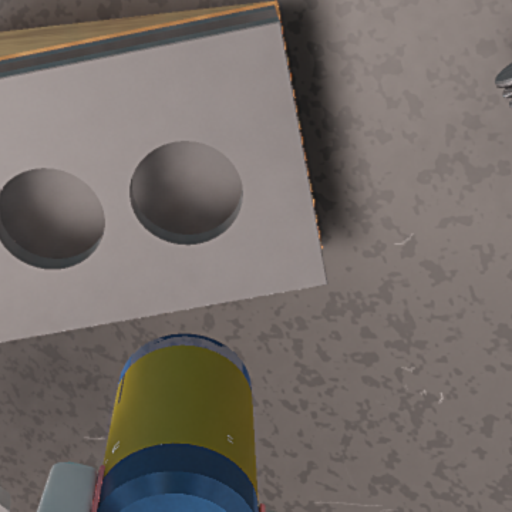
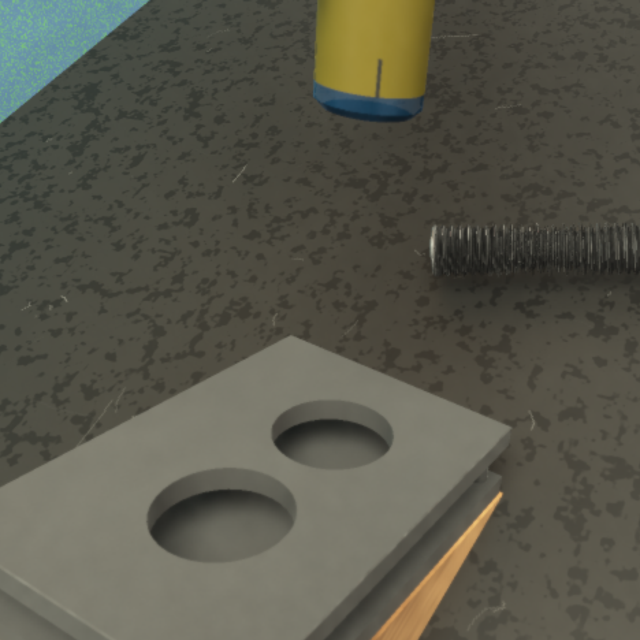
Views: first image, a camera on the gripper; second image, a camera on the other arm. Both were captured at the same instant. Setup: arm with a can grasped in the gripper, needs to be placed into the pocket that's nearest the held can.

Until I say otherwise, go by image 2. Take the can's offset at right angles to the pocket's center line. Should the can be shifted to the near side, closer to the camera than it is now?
Yes
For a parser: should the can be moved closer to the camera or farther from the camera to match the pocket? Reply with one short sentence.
It should be moved closer to the camera.
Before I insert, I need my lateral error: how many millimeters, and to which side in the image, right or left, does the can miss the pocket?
2 mm, right
